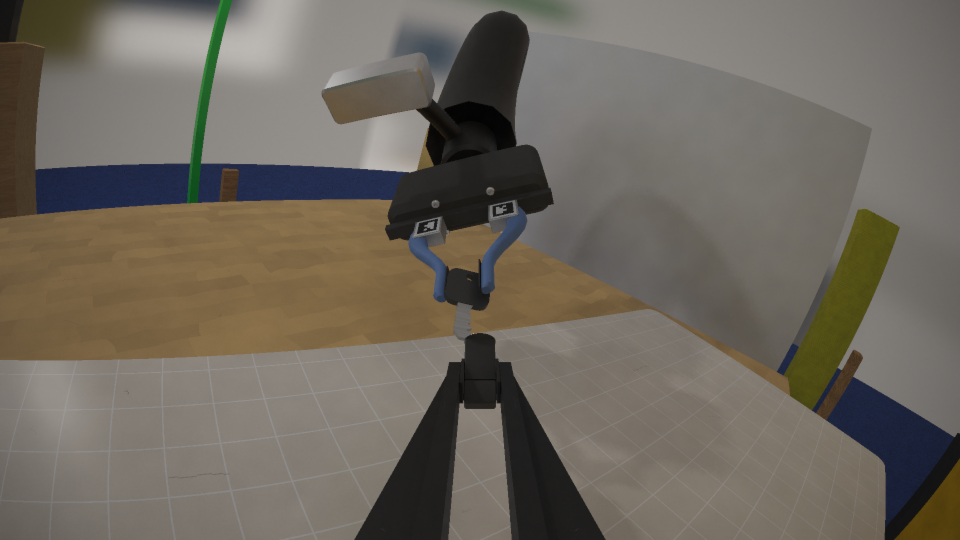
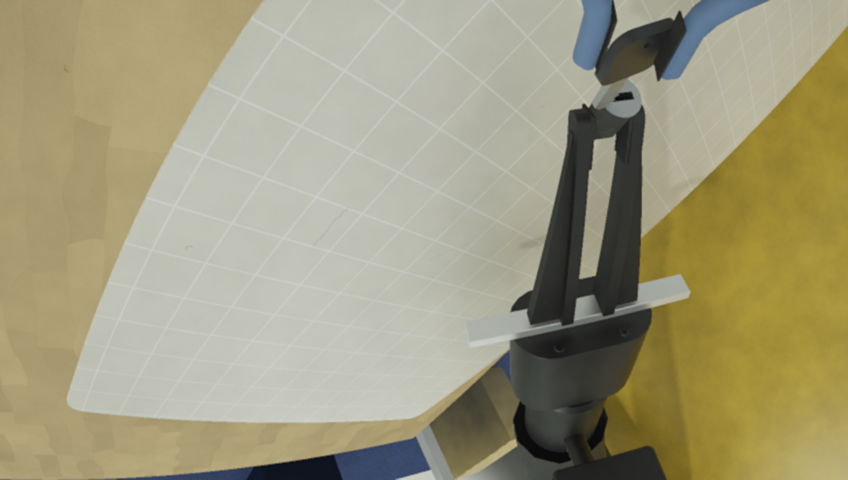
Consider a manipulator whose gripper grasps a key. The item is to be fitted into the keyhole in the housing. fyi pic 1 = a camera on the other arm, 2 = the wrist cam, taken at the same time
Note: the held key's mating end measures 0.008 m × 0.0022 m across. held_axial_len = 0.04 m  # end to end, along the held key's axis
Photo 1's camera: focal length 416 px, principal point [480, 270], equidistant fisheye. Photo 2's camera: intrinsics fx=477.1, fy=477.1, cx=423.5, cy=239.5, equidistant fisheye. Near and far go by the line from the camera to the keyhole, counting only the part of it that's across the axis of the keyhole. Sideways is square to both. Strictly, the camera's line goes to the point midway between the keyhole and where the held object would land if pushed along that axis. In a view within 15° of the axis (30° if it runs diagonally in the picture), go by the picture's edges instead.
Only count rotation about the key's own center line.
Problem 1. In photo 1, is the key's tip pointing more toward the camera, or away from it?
Toward

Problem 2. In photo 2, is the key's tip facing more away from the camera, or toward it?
Away

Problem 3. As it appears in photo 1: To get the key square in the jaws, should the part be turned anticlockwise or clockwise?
Anticlockwise

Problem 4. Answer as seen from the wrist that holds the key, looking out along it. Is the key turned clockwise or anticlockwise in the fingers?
Anticlockwise

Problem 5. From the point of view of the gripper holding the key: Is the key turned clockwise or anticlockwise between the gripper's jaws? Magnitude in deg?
Anticlockwise, 30.2°
